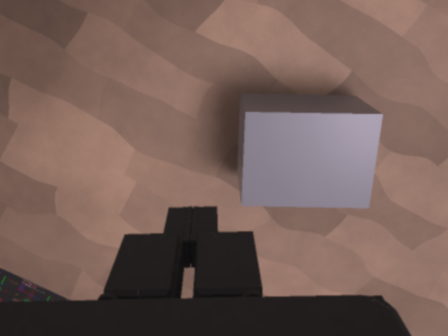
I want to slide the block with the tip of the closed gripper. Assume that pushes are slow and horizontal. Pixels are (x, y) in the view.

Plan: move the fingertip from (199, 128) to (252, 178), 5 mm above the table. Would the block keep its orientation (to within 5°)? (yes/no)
no
